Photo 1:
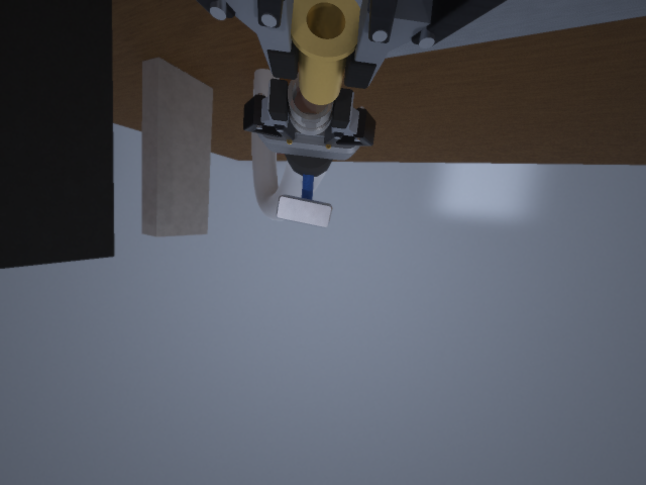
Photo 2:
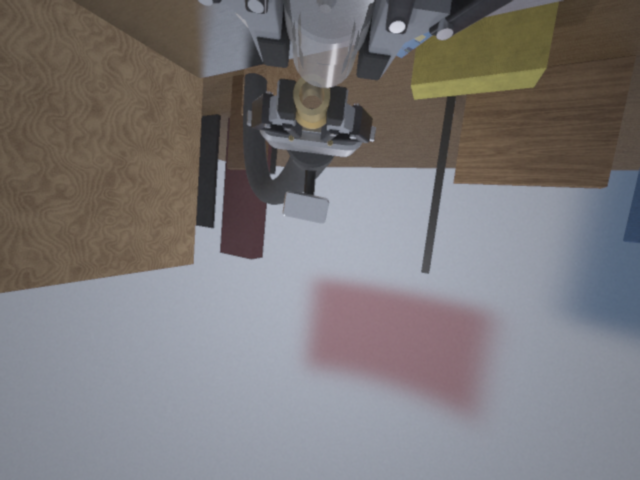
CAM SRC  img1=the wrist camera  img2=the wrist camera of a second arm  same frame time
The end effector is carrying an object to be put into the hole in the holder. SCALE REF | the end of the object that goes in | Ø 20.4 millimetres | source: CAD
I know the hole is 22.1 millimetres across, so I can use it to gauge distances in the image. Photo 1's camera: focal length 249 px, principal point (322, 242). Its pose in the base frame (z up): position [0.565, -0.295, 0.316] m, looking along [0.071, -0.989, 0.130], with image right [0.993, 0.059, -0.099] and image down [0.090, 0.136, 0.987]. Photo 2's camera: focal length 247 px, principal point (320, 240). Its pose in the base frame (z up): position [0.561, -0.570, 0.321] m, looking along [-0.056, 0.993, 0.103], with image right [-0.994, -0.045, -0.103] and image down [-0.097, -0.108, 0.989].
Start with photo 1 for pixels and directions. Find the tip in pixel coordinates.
(320, 85)
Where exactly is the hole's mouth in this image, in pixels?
(311, 94)
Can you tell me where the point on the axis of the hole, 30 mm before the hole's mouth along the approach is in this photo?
(311, 67)
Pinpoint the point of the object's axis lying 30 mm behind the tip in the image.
(325, 27)
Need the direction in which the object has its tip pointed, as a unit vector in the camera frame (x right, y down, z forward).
[-0.08, 0.07, 0.99]
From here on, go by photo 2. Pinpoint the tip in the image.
(311, 95)
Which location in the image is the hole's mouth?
(323, 55)
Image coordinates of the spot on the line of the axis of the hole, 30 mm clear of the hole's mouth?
(320, 90)
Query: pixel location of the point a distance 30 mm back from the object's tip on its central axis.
(312, 106)
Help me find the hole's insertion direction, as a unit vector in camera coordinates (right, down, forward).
[0.05, 0.08, -1.00]
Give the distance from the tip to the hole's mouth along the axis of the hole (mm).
26 mm
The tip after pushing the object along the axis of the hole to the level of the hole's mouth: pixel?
(312, 66)
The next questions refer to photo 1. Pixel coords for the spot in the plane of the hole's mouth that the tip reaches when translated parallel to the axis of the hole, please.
(318, 105)
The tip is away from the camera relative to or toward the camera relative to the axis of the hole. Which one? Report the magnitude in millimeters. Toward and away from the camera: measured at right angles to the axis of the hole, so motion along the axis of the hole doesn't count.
toward, 5 mm
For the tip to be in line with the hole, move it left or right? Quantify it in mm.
left, 4 mm
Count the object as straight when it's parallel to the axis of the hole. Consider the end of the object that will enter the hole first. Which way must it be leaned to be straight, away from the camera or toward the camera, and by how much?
Away from the camera, 14°
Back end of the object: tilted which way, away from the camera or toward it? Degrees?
Away from the camera, 14°
